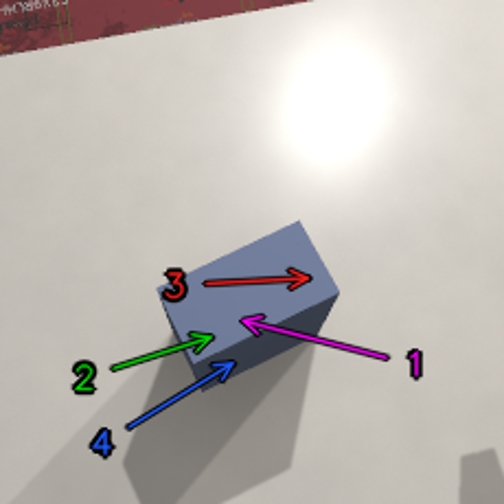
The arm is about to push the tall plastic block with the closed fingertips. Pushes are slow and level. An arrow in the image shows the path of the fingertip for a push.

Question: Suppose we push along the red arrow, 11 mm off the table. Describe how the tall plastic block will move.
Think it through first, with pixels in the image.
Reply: The push goes from (205, 283) to (307, 278).
In the image, it goes mostly right.
The center of mass is at (246, 314). Projected to the push's height, it's at (245, 328).
The push's line passes above the center of mass.
Pushing right, above the center of mass, turns it clockwise.
Answer: It slides, and turns clockwise by about 20° (seen from above).
